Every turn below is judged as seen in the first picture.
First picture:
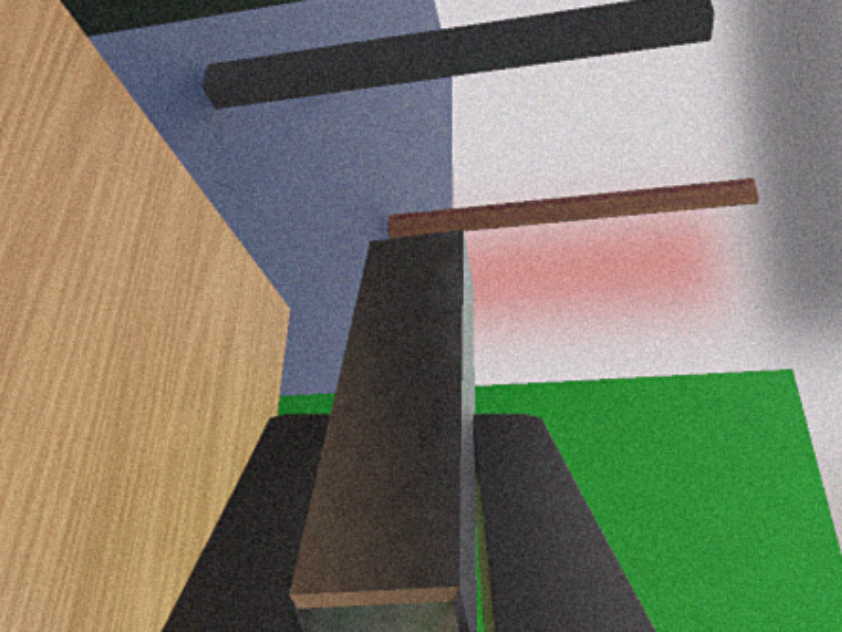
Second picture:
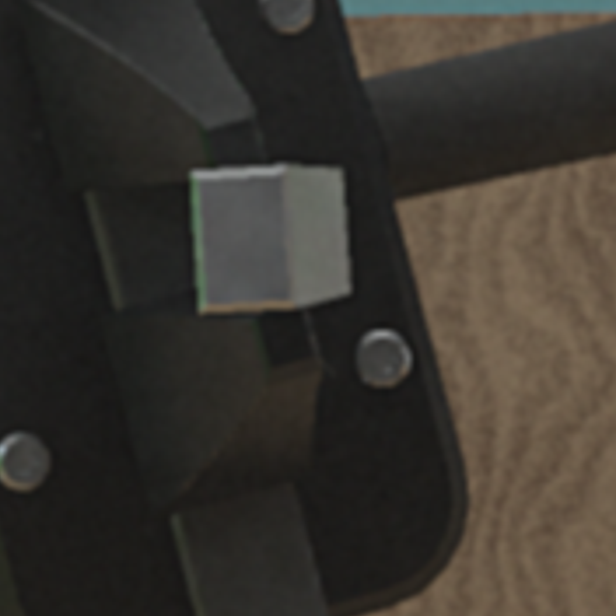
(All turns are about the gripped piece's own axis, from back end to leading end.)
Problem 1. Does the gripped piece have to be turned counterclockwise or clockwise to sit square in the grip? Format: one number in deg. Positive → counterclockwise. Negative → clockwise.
-11
